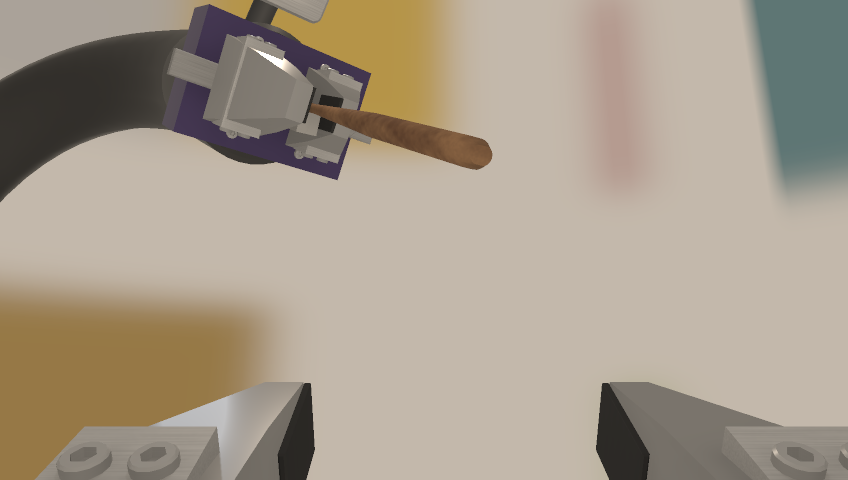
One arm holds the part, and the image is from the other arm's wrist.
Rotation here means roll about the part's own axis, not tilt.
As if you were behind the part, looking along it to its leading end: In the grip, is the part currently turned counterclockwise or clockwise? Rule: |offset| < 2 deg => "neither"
clockwise

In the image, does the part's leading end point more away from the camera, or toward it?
toward

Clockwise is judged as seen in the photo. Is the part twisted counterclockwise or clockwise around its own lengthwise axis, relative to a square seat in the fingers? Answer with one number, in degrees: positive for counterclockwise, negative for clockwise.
+5

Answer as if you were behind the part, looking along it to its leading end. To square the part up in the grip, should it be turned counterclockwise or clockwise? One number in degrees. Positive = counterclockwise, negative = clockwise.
+5
